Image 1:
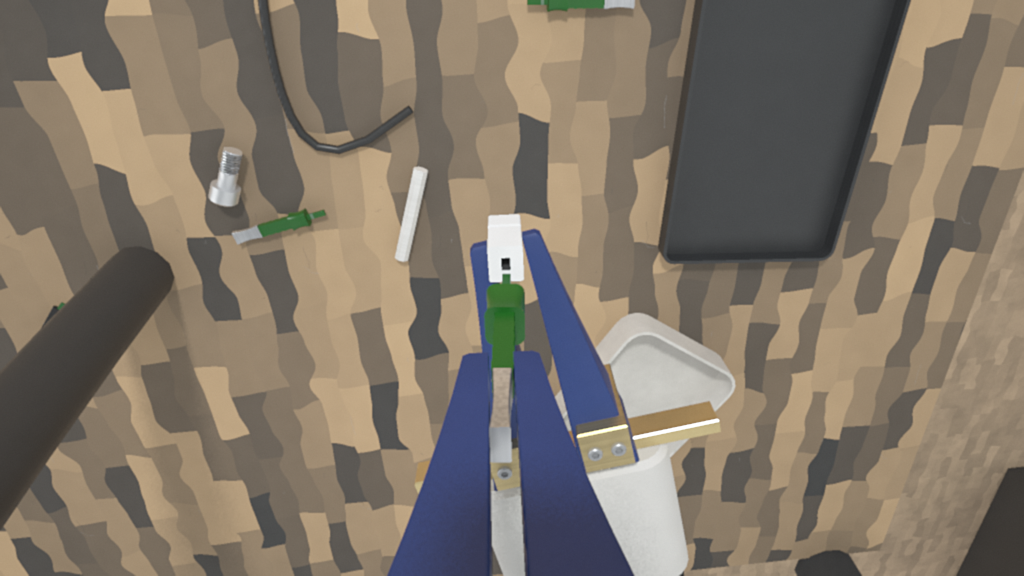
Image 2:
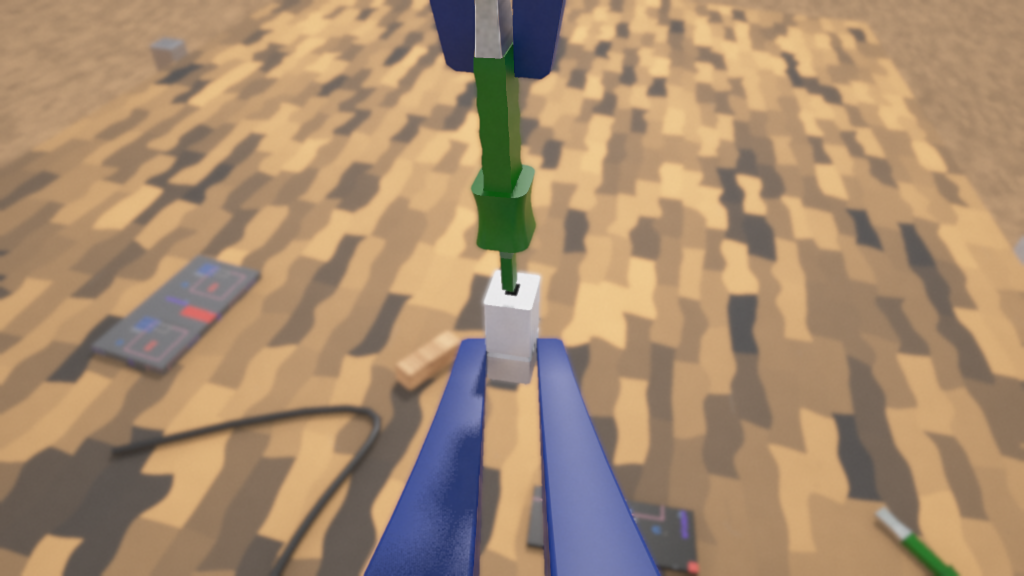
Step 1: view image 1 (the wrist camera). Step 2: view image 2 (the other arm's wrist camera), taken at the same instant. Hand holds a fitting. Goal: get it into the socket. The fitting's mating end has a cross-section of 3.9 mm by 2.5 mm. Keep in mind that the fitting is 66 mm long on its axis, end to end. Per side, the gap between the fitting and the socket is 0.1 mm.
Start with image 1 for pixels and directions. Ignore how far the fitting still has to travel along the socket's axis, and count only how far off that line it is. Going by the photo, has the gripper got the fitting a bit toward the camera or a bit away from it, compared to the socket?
A bit away from the camera, 3 mm.
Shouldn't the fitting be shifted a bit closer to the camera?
Yes
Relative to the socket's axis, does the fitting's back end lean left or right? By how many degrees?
left, 2 degrees
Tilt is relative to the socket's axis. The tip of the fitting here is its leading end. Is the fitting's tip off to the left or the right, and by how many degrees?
The right, 2°
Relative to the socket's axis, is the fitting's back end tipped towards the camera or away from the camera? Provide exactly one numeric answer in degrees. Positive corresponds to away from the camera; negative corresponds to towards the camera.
0
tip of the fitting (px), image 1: (506, 279)
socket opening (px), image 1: (505, 264)
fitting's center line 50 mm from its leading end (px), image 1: (502, 391)
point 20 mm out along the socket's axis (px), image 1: (506, 299)
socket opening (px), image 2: (512, 289)
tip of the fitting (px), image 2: (509, 285)
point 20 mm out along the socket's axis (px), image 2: (511, 208)
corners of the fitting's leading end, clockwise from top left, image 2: (506, 278), (517, 279), (513, 292), (501, 290)
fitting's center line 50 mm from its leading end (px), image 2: (494, 32)
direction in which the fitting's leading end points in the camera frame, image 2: [0.04, 0.77, 0.64]
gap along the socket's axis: 4 mm
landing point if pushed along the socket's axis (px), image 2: (509, 298)
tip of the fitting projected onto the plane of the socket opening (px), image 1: (506, 273)
